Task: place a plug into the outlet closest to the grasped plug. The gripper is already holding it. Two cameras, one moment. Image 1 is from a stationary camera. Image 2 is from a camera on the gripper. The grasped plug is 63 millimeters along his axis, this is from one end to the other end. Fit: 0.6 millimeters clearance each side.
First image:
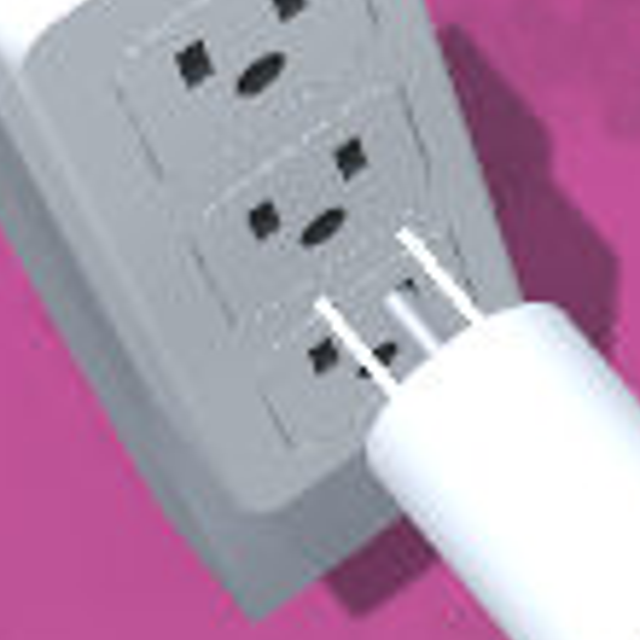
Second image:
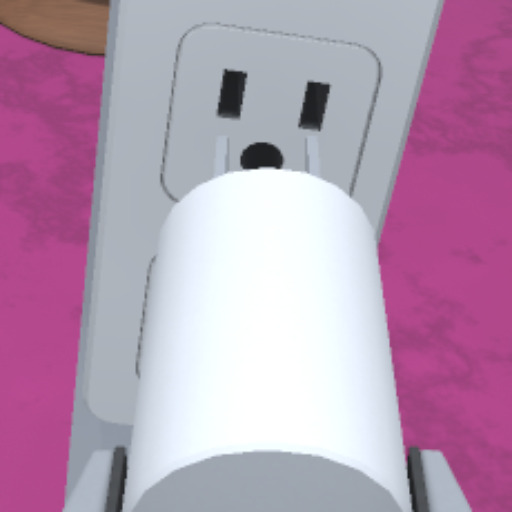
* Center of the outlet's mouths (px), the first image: (314, 207)
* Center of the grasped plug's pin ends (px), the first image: (377, 283)
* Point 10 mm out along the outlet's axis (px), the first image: (363, 265)
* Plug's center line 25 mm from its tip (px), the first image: (503, 433)
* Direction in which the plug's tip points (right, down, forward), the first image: [-0.63, -0.71, 0.31]
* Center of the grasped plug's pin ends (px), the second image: (267, 182)
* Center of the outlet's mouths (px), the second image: (267, 129)
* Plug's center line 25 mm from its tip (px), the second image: (267, 293)
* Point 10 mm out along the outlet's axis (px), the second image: (267, 164)
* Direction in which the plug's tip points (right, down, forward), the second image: [0.00, -0.55, 0.84]
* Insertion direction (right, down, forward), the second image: [0.00, -0.54, 0.84]
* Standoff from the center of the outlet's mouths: 12 mm
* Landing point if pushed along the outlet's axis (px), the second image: (267, 138)
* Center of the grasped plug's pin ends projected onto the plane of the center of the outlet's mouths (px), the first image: (318, 212)
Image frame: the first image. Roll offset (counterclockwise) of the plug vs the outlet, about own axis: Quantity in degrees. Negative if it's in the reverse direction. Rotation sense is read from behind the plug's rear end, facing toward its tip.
+9
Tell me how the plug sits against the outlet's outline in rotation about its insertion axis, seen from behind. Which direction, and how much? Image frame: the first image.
Counterclockwise, 9 degrees
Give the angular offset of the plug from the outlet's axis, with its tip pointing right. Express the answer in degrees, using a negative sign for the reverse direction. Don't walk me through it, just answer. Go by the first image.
0
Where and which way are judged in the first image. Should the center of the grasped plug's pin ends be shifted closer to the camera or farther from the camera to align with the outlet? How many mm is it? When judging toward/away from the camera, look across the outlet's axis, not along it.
2 mm closer
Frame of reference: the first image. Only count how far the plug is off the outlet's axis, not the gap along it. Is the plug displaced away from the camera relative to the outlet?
Yes
